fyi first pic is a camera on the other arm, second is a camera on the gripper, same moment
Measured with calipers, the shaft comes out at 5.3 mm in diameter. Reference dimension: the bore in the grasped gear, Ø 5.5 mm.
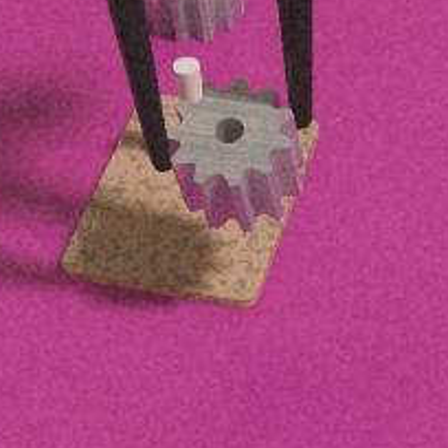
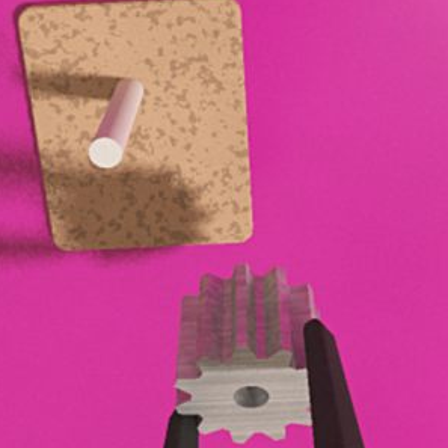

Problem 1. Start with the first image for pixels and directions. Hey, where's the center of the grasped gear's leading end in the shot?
[242, 178]

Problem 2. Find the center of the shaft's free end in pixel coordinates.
[186, 65]

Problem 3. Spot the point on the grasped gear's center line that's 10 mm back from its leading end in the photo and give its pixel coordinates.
[234, 148]

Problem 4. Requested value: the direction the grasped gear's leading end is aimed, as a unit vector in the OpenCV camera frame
[0.09, 0.46, 0.88]

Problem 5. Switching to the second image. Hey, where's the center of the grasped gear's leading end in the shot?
[249, 312]

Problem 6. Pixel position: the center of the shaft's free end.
[105, 152]

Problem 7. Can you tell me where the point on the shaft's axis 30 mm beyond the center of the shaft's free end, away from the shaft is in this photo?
[60, 267]

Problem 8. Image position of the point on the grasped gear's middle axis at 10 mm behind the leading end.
[250, 363]

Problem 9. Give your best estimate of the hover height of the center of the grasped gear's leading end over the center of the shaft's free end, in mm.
2

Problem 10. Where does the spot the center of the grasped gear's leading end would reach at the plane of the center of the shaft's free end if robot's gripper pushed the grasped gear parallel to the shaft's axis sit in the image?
[249, 302]

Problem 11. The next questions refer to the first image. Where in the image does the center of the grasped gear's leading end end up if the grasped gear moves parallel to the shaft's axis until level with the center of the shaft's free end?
[244, 187]

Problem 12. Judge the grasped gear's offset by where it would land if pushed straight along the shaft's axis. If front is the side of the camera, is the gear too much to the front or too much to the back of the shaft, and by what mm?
Too much to the front, 36 mm.

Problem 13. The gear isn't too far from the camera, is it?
No, it isn't.

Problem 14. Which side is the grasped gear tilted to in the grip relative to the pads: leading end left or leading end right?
right

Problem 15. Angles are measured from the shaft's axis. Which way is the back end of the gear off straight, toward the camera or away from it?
Toward the camera, by 10°.

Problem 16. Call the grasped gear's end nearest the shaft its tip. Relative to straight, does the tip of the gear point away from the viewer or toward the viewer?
away
